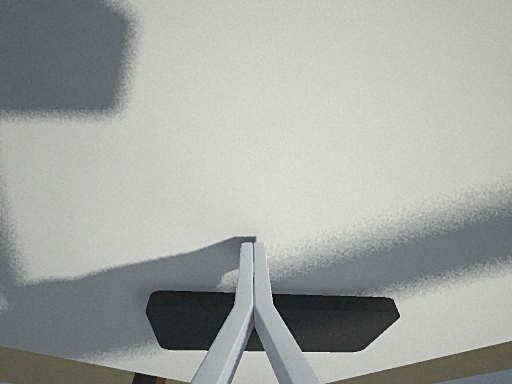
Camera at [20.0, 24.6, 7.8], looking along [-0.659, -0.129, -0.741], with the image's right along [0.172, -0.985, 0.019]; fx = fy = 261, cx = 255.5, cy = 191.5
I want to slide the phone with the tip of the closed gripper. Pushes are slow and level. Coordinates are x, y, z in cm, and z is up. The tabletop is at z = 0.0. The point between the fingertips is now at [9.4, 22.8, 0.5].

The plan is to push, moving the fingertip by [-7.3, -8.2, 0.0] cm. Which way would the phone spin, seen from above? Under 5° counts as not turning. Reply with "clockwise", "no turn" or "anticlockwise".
clockwise

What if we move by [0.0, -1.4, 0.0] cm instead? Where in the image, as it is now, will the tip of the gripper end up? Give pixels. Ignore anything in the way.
[281, 258]
